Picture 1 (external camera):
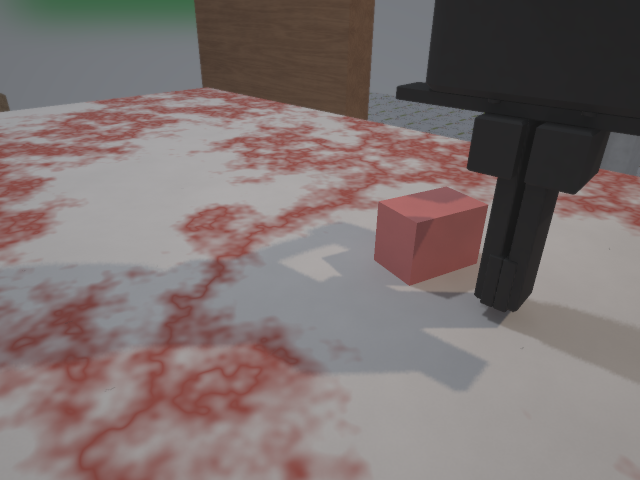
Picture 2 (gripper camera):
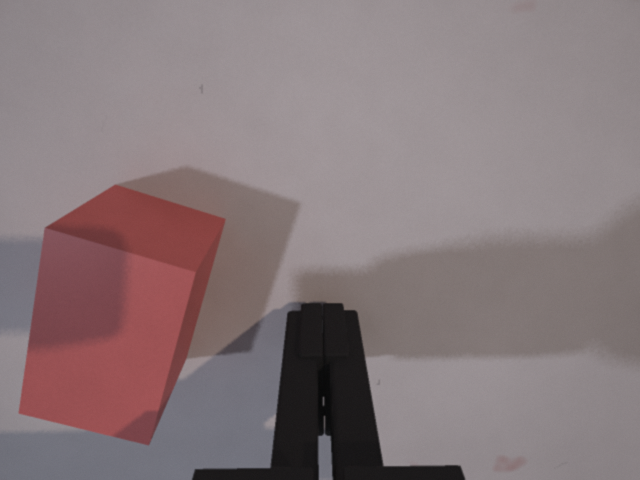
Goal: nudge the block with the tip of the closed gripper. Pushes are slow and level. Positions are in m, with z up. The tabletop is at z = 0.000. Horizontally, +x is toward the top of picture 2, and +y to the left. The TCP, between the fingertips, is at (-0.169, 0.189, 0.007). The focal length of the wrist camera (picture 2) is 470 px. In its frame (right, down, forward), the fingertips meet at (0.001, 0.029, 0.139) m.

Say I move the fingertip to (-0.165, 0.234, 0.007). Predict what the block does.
It slides, and turns clockwise by about 15° (seen from above).

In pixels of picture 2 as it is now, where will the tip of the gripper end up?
(166, 327)

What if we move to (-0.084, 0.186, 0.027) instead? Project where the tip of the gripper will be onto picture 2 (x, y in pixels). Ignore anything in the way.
(341, 13)

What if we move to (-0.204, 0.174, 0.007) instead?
(369, 432)

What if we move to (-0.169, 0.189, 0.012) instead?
(322, 349)
